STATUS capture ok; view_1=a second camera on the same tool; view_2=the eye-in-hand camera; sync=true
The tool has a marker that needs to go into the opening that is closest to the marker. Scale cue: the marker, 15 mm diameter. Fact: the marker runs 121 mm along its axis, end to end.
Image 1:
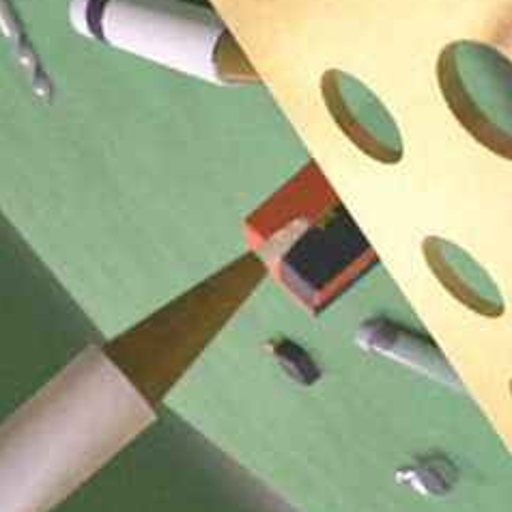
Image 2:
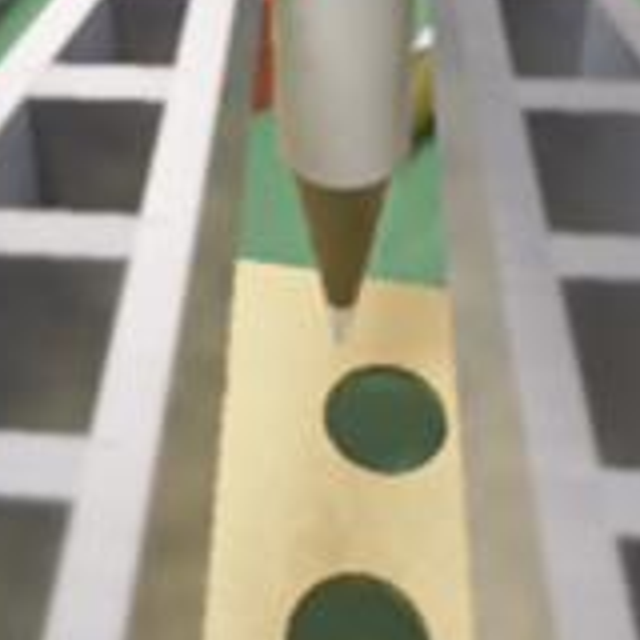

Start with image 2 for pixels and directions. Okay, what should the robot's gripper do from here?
Shift the marker 6.0 mm to the right. Then push it straight in.
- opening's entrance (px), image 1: (361, 118)
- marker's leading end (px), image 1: (305, 220)
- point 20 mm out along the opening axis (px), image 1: (249, 217)
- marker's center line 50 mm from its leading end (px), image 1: (47, 447)
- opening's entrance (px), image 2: (385, 417)
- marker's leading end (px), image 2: (340, 340)
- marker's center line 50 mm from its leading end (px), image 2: (343, 31)
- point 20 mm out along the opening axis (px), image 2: (389, 315)
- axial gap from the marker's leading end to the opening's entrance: 14.0 mm
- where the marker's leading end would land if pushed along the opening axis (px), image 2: (339, 410)
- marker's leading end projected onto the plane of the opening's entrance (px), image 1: (383, 152)
